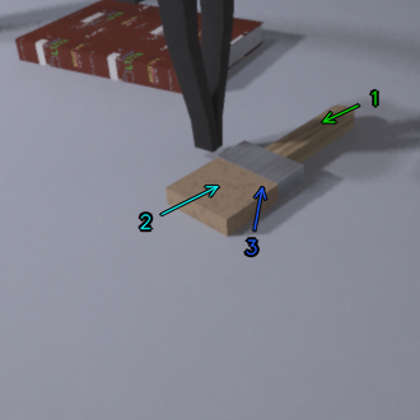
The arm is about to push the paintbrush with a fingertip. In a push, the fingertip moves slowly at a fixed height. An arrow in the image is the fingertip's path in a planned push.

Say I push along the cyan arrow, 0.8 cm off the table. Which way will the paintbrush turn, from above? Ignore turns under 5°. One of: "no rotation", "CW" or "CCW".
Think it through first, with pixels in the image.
The push goes from (161, 214) to (217, 186).
In the image, it goes mostly right.
The center of mass is at (265, 166).
The push's line passes through the center of mass.
Pushing right, through the center of mass, slides it with almost no turn.
Answer: no rotation
